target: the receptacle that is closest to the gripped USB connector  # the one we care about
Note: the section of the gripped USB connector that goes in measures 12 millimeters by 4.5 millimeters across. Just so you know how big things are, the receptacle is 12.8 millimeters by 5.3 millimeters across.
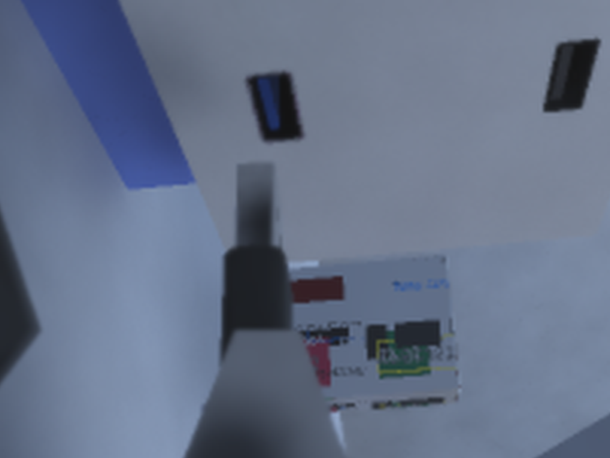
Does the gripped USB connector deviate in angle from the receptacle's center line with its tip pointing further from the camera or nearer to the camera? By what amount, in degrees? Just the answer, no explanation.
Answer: further, 2°
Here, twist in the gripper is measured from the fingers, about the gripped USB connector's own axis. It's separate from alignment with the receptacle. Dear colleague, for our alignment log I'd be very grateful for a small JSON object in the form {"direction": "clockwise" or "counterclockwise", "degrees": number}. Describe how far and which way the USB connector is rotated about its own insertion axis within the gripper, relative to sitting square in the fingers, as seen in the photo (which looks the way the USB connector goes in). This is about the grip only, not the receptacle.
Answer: {"direction": "counterclockwise", "degrees": 6}
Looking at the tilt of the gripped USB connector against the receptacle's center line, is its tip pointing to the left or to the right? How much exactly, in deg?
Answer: right, 2°
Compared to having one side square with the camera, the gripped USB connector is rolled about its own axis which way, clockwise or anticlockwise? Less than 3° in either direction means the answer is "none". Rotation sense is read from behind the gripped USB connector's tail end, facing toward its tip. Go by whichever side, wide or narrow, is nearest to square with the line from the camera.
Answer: anticlockwise
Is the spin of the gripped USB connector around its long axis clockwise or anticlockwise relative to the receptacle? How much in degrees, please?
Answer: clockwise, 4°
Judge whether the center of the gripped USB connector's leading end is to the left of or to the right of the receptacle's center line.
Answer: left
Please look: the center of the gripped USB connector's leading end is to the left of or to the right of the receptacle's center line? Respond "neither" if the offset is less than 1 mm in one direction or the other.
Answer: left
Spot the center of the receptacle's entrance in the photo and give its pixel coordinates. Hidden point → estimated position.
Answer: (276, 109)
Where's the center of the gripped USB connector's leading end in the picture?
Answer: (261, 191)
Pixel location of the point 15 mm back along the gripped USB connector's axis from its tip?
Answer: (259, 298)
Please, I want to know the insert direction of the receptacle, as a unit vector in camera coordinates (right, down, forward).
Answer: [-0.04, -0.93, 0.36]
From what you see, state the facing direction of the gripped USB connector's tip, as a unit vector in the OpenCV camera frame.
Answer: [-0.02, -0.92, 0.39]
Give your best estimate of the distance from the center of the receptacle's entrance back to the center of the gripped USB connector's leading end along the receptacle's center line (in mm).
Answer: 12.6 mm
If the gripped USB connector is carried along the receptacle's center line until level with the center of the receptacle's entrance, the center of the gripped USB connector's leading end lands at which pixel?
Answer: (260, 109)
